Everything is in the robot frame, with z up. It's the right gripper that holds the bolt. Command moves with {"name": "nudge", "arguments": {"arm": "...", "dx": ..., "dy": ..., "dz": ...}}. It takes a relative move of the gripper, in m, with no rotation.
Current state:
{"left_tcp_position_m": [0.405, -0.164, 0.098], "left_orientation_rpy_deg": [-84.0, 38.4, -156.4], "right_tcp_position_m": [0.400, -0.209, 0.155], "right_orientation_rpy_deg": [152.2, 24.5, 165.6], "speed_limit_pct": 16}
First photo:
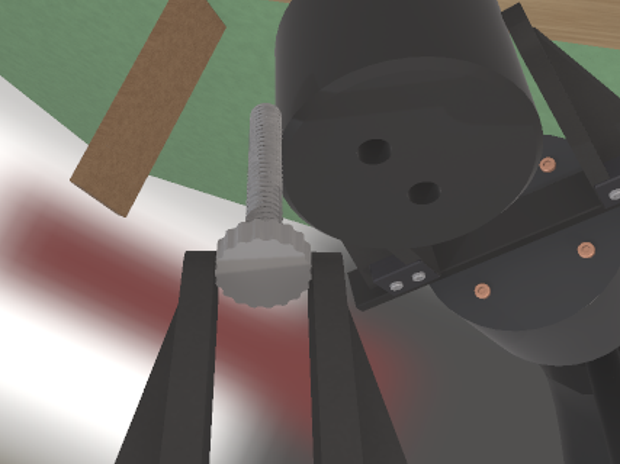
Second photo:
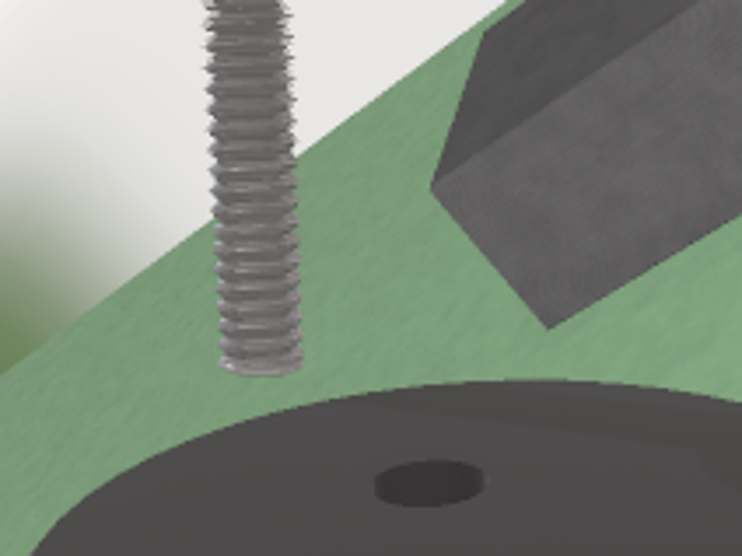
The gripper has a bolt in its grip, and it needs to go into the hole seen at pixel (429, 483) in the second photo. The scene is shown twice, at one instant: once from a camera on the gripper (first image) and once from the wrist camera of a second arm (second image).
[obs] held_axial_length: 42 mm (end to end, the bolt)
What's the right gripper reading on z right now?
0.155 m
